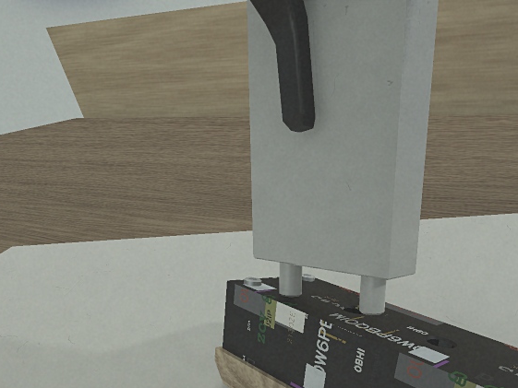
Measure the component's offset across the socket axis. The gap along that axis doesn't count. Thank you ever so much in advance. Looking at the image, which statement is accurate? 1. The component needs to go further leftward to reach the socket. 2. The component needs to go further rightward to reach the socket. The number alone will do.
2
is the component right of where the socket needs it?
no
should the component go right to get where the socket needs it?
yes
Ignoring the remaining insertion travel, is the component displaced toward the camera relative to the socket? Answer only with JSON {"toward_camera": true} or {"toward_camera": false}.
{"toward_camera": false}
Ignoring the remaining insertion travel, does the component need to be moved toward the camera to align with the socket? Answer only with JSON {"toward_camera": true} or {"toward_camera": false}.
{"toward_camera": true}
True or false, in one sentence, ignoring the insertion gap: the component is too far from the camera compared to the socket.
True, it is too far from the camera.
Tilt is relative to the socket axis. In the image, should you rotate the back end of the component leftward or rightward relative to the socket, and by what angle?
Rightward, 7°
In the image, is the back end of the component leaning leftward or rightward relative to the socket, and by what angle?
Leftward, 7°
